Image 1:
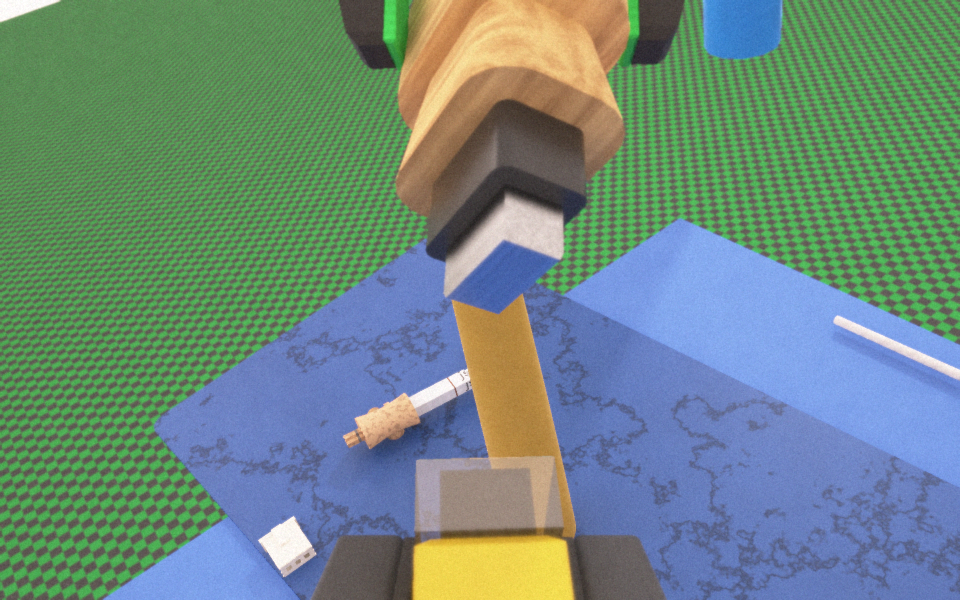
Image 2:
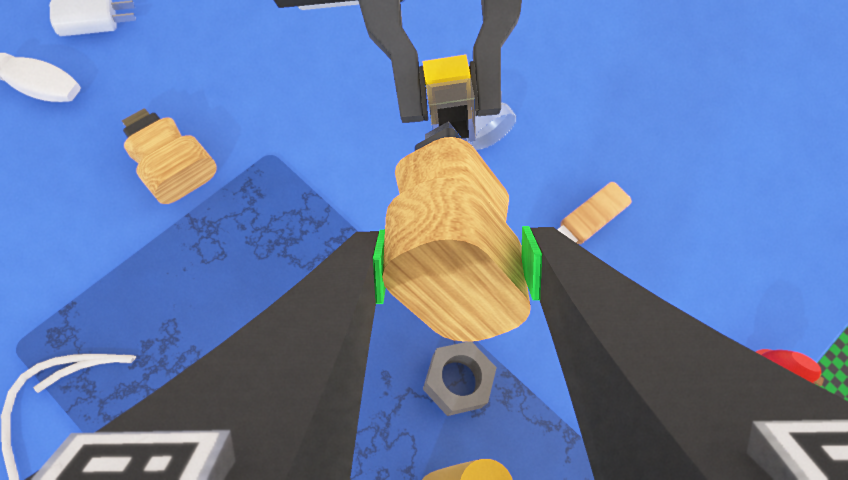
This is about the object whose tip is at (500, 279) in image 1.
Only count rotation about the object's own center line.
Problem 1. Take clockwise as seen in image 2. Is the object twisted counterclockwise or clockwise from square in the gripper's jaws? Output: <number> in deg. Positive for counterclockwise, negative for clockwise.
31.9

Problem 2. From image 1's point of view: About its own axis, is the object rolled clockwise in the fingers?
yes

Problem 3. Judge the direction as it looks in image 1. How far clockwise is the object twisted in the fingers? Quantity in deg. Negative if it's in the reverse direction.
31.9
